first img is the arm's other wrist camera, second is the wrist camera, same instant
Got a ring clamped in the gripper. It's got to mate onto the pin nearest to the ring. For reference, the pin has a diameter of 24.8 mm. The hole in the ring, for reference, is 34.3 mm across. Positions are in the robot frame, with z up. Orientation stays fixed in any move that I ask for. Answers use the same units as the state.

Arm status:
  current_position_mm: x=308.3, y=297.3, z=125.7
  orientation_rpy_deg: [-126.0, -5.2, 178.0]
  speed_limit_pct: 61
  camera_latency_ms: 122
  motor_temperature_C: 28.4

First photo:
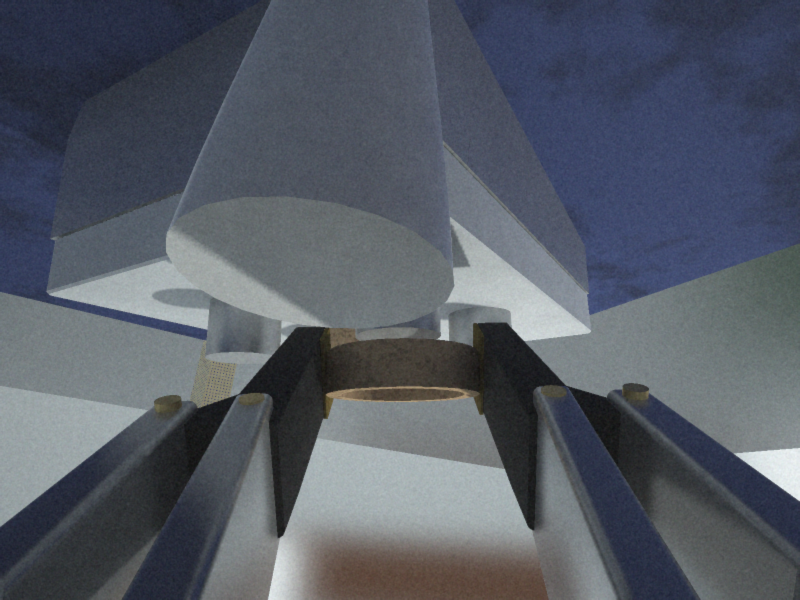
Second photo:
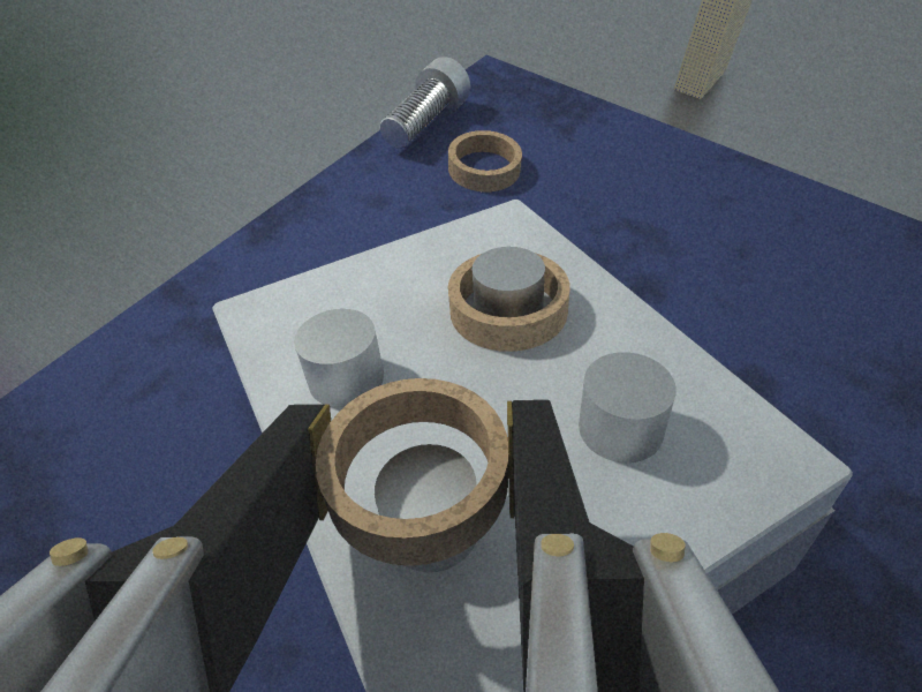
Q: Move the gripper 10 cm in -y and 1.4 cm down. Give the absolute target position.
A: x=308.3, y=197.3, z=111.7
